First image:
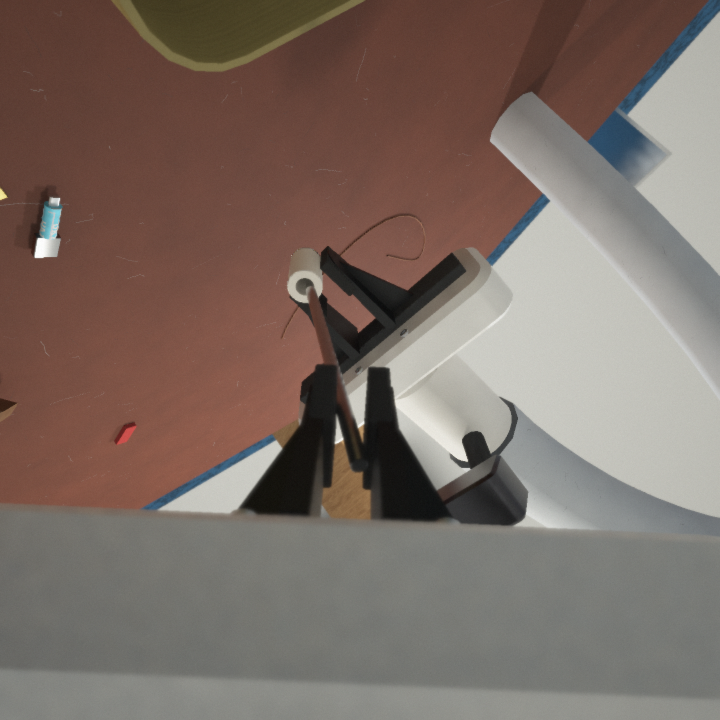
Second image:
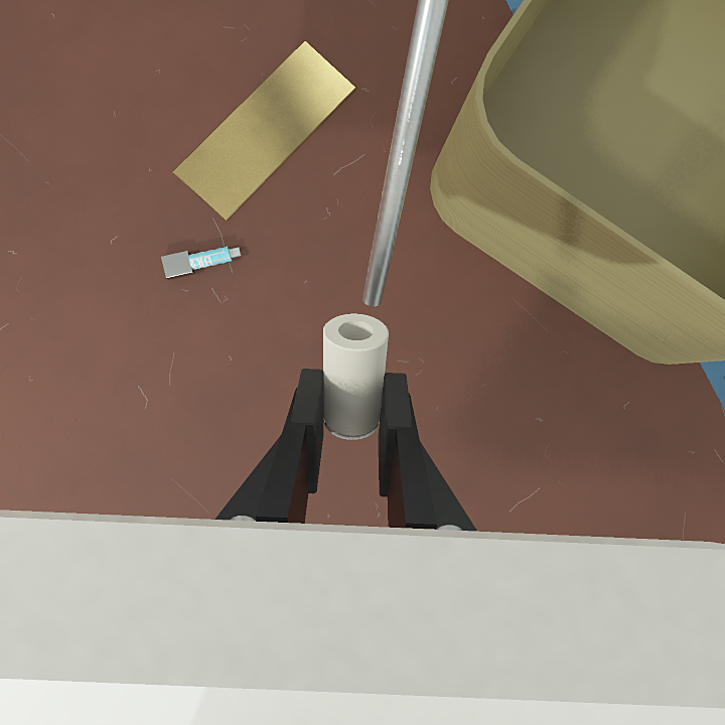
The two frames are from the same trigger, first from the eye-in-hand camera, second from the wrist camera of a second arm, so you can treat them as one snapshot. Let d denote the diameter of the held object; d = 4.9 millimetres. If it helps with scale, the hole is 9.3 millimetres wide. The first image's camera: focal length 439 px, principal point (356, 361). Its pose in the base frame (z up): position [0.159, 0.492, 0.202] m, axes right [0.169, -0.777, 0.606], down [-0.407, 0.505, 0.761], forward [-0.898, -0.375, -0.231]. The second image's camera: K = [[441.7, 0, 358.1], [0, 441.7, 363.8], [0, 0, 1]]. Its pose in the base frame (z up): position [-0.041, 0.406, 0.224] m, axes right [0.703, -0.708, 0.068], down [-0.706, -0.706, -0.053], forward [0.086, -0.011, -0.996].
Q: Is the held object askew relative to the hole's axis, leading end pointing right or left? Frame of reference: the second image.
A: Left
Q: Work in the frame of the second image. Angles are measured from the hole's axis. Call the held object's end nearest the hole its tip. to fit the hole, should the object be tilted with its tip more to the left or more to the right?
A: right
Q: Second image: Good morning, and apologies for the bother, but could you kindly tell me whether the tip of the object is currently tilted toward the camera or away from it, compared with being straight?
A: Away
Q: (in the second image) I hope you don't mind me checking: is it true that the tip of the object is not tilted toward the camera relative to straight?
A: Yes
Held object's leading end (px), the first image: (310, 291)
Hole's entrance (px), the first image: (305, 286)
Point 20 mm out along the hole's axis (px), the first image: (304, 304)
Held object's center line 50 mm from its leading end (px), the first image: (324, 340)
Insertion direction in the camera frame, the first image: [-0.08, -0.55, 0.83]
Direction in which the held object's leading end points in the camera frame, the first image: [-0.19, -0.51, 0.84]
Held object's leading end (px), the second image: (371, 300)
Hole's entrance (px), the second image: (355, 330)
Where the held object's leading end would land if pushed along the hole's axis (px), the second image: (369, 332)
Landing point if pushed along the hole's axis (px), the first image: (310, 282)
